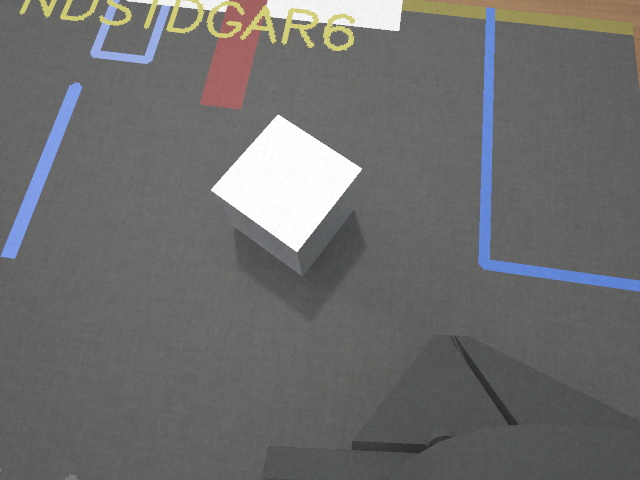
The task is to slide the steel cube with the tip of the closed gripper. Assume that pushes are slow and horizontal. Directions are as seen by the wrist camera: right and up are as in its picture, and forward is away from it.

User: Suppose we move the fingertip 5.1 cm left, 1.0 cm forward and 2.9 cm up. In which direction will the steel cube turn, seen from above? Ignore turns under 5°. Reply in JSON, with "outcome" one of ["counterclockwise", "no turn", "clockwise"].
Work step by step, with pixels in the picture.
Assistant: The push goes from (448, 346) to (273, 245).
In the picture, it goes mostly left.
The center of mass is at (291, 200). Projected to the push's height, it's at (292, 210).
The push's line passes below the center of mass.
Pushing left, below the center of mass, turns it clockwise.
Answer: {"outcome": "clockwise"}
